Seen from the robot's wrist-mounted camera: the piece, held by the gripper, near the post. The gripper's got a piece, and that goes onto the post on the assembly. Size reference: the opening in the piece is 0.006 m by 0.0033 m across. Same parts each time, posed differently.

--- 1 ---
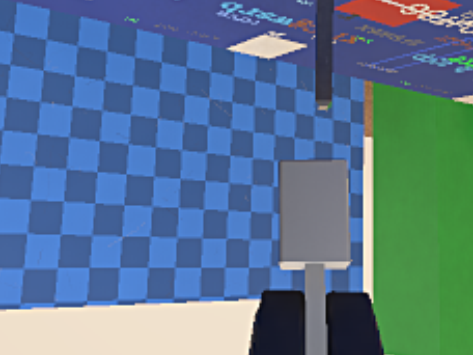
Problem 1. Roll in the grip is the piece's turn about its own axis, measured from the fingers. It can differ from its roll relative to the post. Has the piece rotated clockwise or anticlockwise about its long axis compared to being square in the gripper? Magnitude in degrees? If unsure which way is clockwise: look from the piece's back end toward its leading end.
0°

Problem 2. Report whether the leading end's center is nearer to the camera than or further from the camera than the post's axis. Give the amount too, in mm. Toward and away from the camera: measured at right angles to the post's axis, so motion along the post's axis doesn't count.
Nearer, 0.2 mm

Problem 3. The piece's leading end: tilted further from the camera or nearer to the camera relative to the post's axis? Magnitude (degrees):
Further, 7°
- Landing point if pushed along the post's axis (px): [313, 107]
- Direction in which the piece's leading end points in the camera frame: [-0.01, -0.95, 0.31]

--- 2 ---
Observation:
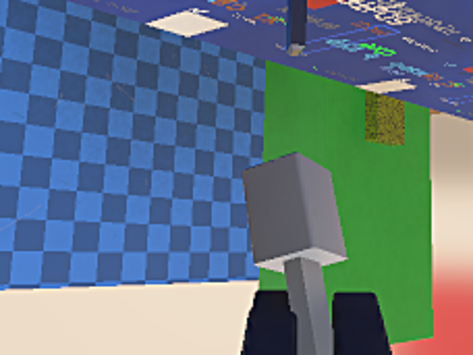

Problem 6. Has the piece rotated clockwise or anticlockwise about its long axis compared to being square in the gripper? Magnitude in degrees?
Anticlockwise, 26°

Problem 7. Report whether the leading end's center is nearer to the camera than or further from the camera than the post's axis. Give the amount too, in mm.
Nearer, 6.6 mm

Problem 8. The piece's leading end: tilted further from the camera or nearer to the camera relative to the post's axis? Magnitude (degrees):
Further, 14°
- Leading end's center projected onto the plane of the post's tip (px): [289, 42]
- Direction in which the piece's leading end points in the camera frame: [-0.16, -0.89, 0.43]
